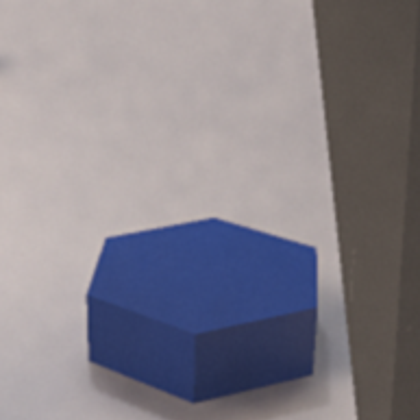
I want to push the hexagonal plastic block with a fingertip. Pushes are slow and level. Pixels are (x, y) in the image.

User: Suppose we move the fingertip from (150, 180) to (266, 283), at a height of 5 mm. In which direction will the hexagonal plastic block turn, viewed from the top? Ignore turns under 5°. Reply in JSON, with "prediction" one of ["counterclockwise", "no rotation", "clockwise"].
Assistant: {"prediction": "clockwise"}
